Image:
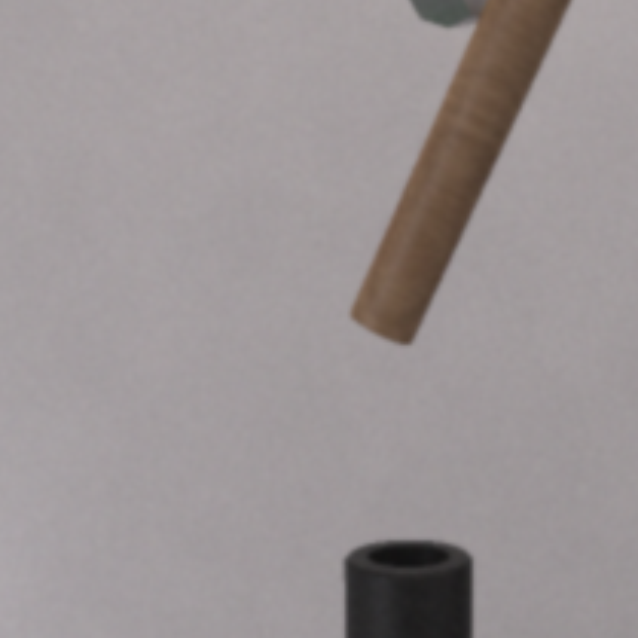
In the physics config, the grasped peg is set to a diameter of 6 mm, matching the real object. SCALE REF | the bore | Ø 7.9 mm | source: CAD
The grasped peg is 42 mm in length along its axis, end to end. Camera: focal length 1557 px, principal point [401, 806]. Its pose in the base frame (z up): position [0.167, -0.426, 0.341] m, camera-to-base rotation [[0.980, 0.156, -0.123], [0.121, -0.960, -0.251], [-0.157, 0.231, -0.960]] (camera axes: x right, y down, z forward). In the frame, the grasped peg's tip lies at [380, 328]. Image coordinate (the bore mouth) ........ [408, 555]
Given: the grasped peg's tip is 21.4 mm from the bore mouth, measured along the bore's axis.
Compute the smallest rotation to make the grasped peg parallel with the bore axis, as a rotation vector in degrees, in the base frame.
[0, -5, 25]
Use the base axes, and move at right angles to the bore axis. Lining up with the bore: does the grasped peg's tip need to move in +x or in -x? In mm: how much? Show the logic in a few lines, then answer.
Move right ≈ 2.3 mm, along [0.98, 0.13, -0.16]
Move away from the camera ≈ 4.7 mm, along [-0.18, 0.18, -0.97]
x: 2.3 × 0.98 + 4.7 × -0.18 = 1.4 mm
=> 1.4 mm +x
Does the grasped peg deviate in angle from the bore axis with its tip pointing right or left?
Left
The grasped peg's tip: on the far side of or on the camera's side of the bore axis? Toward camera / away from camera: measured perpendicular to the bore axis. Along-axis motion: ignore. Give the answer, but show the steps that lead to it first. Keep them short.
Tip at [380, 328], bore at [408, 555]
Gap along the axis ≈ 21.4 mm
Pushed straight in, it lands at [383, 570]
Its miss has a component of 14.1 px towards the camera
Scale that way ≈ 3.02 px/mm
Offset = 14.1 / 3.02 = 4.7 mm
=> Camera's side
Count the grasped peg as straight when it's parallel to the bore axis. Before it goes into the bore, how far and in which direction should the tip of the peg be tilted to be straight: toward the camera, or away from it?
6° toward the camera
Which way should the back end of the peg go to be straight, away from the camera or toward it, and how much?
Away from the camera, 6 degrees.
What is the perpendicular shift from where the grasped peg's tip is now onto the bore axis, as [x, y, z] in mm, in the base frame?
[1.4, 1.1, -4.9]
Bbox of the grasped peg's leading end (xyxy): [349, 311, 412, 345]
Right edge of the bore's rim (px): [450, 555]
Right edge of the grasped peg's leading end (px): [412, 343]
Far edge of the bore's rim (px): [408, 544]
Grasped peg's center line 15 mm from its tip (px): [457, 158]
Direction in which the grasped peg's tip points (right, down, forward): [-0.42, 0.78, 0.46]
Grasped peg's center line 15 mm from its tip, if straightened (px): [378, 138]
